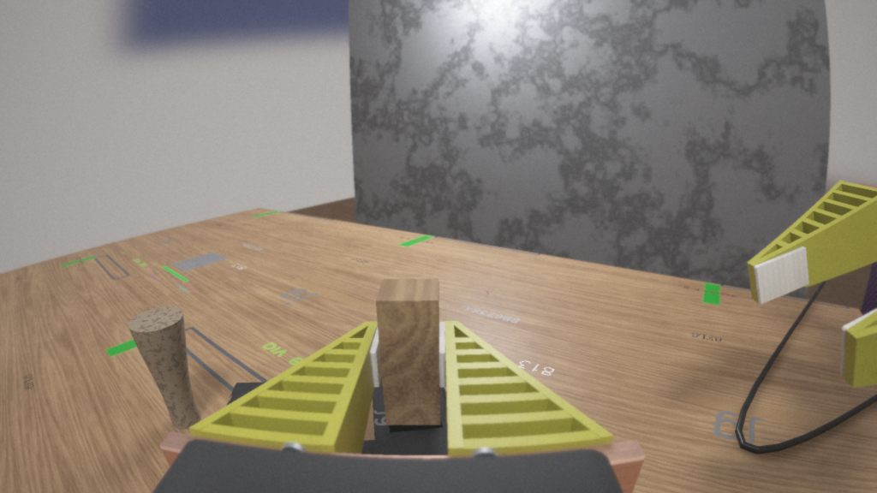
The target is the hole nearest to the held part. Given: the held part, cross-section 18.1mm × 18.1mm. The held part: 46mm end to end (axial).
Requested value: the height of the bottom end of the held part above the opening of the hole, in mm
6 mm

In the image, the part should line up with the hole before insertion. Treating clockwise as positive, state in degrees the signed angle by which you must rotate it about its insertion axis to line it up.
-10°

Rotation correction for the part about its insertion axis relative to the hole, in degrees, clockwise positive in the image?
-10

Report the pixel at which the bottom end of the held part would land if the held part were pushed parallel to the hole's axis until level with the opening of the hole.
(415, 422)

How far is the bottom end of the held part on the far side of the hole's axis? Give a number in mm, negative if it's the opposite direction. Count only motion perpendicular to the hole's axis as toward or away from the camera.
-5

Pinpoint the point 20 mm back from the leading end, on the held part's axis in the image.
(412, 361)

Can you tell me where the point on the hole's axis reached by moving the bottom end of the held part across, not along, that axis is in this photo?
(412, 400)

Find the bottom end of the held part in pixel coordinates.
(414, 409)

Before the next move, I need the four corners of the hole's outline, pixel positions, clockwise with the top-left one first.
(386, 401), (434, 397), (442, 427), (389, 432)

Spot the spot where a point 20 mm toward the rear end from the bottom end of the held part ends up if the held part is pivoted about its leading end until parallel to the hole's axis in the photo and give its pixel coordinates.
(412, 361)

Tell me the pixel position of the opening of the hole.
(413, 414)

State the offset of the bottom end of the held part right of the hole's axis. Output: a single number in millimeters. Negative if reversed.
0

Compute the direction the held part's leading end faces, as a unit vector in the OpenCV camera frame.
[0.02, 0.96, 0.26]

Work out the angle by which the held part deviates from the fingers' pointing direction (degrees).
90°

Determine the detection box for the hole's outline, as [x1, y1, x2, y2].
[386, 397, 442, 432]
